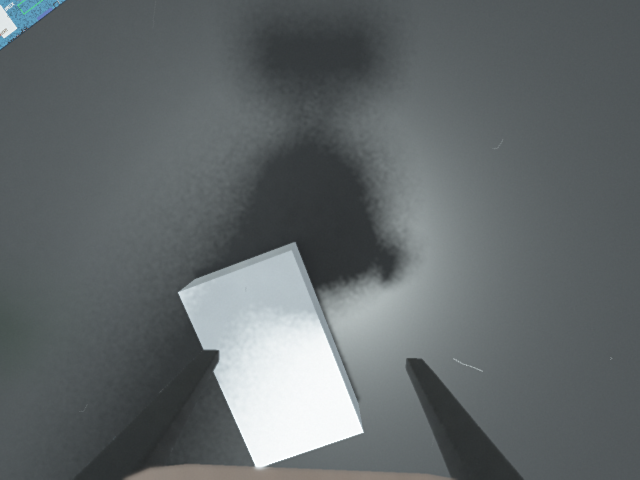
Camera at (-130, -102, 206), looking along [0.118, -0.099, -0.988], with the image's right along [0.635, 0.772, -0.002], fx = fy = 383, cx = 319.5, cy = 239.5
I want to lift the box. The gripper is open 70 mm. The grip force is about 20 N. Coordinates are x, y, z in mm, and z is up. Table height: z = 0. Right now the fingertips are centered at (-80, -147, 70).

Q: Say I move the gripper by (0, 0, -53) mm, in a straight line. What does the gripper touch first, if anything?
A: The box

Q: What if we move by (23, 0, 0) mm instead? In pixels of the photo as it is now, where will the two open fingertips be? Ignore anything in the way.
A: (258, 398) and (441, 405)

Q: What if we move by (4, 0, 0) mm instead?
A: (226, 362) and (412, 370)
